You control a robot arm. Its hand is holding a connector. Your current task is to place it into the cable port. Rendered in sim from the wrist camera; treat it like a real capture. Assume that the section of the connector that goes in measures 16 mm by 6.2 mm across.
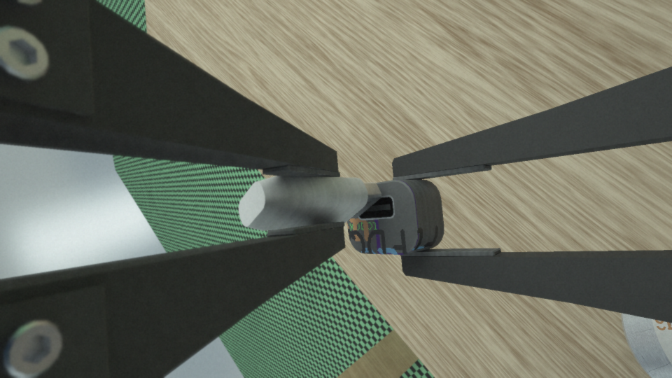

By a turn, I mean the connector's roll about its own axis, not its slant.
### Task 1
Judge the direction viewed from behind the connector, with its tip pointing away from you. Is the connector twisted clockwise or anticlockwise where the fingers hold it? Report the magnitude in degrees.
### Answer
Anticlockwise, 27°

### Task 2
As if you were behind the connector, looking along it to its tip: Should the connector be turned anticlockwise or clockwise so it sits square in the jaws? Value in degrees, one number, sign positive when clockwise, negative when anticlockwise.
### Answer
+27

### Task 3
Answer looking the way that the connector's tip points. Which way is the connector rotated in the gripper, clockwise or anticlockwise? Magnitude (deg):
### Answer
Anticlockwise, 27°
